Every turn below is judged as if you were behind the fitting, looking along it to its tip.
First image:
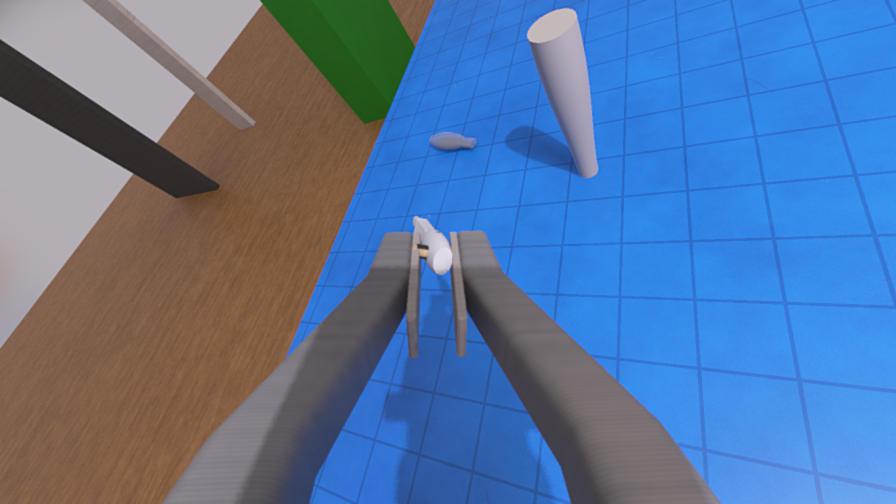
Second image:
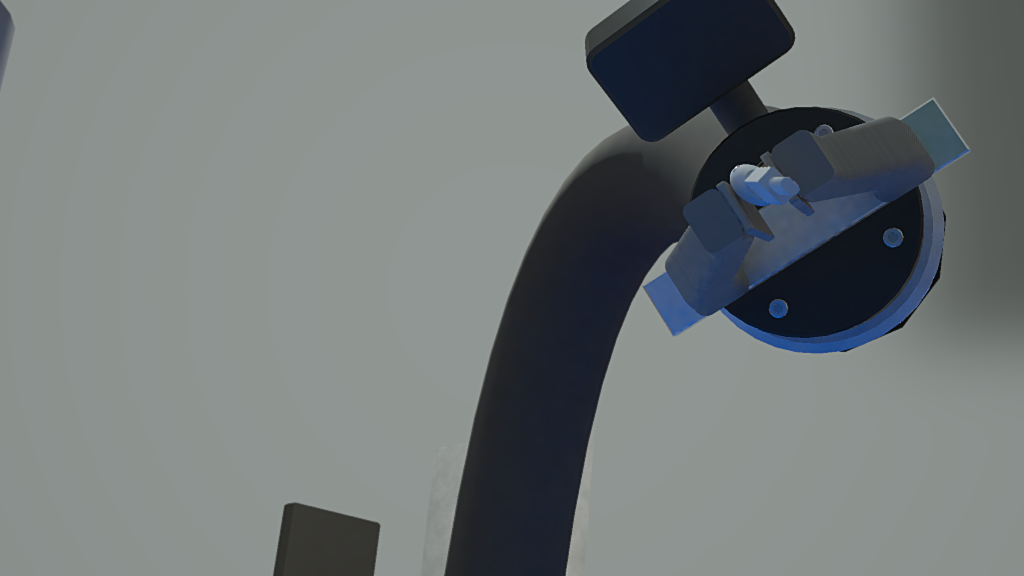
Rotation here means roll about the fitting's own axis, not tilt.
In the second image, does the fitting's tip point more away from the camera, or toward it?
toward
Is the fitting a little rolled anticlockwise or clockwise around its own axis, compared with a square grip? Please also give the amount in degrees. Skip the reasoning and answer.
13 deg clockwise
